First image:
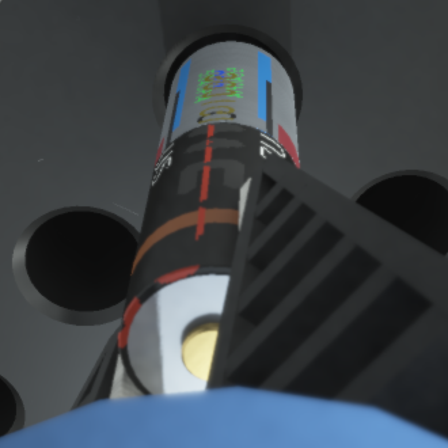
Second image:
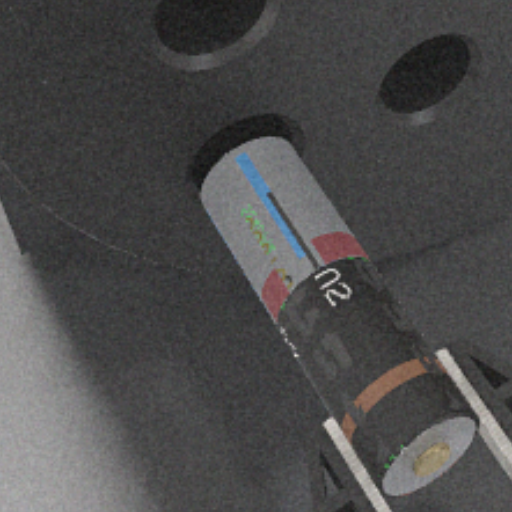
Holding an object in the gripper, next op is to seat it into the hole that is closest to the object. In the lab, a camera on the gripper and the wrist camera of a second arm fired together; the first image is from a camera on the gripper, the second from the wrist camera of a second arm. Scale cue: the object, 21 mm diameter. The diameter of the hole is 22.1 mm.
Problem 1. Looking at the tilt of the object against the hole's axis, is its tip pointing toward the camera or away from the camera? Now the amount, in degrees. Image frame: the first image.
1.1° toward

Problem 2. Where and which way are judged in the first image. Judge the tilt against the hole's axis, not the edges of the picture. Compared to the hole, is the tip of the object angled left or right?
Right.

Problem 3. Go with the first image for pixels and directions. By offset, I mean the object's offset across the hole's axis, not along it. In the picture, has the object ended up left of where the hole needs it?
No

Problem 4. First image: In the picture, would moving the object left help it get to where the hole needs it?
Yes
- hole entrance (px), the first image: (227, 98)
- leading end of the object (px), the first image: (232, 100)
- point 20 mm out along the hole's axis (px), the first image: (233, 144)
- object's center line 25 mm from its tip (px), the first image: (227, 165)
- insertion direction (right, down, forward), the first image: [-0.07, -0.48, 0.87]
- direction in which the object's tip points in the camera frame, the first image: [0.00, -0.51, 0.86]
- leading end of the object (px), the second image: (247, 174)
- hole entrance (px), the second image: (246, 162)
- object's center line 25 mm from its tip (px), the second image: (305, 264)
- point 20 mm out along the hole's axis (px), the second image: (285, 232)
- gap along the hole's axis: 3 mm
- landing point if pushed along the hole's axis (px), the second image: (241, 164)
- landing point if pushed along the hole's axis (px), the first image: (231, 93)
